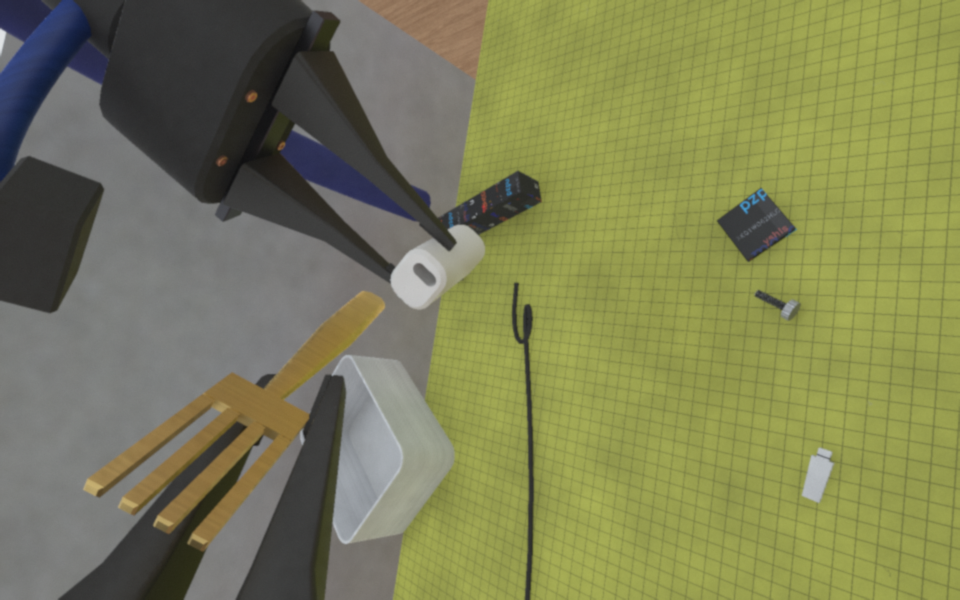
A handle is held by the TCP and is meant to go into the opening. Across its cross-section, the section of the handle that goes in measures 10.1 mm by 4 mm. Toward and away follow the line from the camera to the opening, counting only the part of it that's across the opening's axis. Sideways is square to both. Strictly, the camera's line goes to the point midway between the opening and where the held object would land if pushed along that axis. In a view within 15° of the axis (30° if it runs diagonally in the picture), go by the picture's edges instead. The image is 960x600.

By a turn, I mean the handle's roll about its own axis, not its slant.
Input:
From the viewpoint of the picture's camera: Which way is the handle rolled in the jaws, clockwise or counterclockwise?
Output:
Clockwise

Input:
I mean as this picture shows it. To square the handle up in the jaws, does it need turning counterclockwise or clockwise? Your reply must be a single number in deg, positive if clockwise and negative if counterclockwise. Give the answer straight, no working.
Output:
-29

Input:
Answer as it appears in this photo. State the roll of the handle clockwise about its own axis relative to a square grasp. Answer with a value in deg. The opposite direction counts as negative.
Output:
29

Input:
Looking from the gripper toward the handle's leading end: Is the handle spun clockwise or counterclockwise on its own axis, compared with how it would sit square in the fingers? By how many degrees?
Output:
Clockwise, 29°
